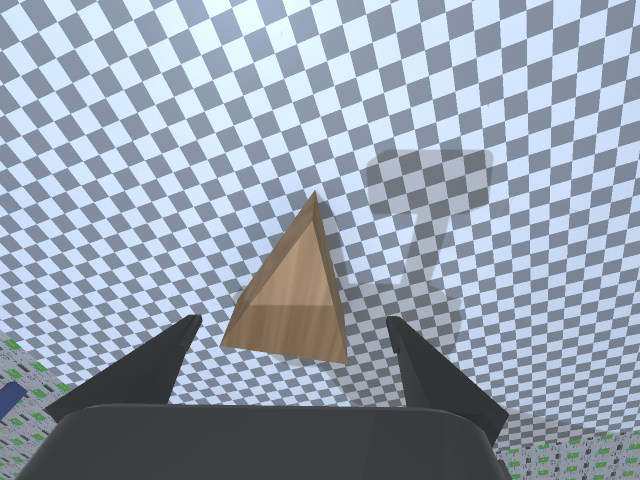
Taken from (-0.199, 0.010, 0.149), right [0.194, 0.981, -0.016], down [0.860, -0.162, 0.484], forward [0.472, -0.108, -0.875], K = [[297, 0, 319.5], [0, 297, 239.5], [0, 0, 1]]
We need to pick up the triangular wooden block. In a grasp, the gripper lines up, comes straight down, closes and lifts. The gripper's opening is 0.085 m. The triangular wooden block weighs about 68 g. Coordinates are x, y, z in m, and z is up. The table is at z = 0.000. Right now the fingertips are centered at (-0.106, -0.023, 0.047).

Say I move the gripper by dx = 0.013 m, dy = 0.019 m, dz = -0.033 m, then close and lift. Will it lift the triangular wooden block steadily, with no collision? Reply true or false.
false

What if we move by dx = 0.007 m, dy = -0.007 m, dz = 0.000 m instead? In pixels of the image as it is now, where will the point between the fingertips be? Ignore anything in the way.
(283, 330)
